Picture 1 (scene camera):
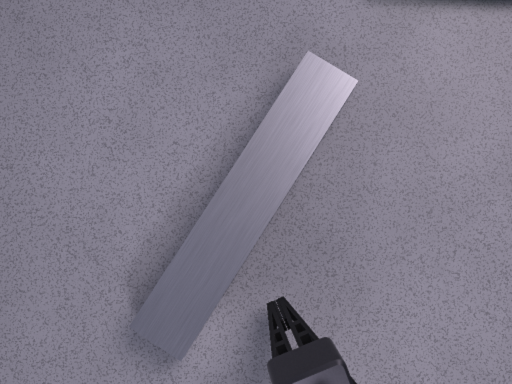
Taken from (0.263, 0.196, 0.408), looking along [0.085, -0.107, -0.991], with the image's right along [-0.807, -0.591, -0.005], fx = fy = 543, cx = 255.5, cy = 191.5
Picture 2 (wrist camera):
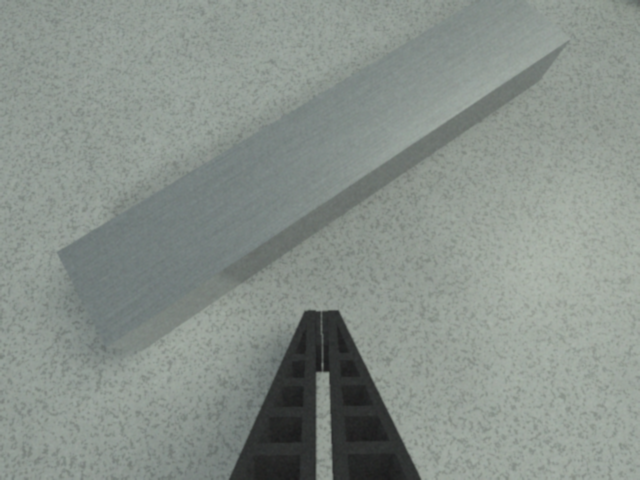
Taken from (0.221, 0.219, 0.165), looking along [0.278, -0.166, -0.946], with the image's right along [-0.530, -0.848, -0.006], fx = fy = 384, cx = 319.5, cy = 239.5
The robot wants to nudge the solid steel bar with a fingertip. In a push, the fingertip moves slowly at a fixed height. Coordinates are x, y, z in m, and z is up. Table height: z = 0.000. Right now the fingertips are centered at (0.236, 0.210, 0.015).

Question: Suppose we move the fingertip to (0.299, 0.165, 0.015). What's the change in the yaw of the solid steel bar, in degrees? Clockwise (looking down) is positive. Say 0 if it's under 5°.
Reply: 11

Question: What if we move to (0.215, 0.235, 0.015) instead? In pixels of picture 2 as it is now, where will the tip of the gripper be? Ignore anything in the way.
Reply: (292, 411)

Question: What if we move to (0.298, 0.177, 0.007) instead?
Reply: (311, 172)
